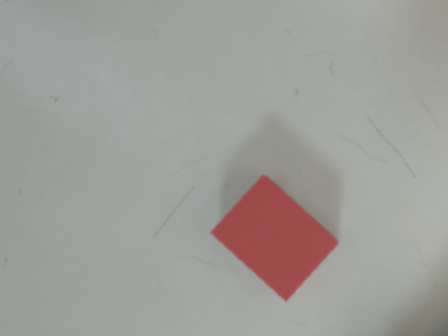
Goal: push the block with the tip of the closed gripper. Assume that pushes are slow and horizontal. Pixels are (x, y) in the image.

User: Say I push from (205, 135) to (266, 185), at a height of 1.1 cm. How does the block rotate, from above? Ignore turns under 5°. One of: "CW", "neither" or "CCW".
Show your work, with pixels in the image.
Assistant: In the image, it goes mostly right.
The center of mass is at (276, 236).
The push's line passes above the center of mass.
Pushing right, above the center of mass, turns it clockwise.
Answer: CW
